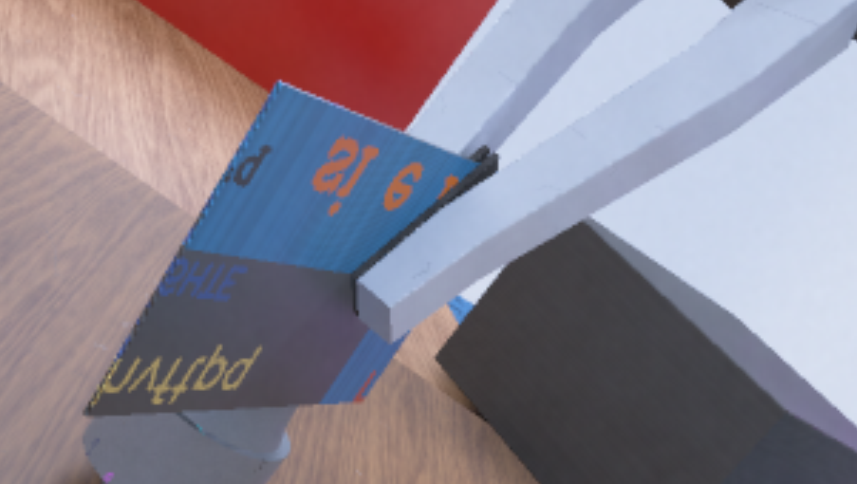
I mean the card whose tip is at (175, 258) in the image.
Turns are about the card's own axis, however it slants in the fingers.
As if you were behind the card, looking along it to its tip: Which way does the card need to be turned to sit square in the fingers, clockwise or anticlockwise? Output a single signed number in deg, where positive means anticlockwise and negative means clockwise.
0.0

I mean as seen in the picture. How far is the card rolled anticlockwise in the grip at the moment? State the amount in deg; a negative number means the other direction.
0.0

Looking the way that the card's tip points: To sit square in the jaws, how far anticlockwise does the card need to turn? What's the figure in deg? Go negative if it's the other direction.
0.0
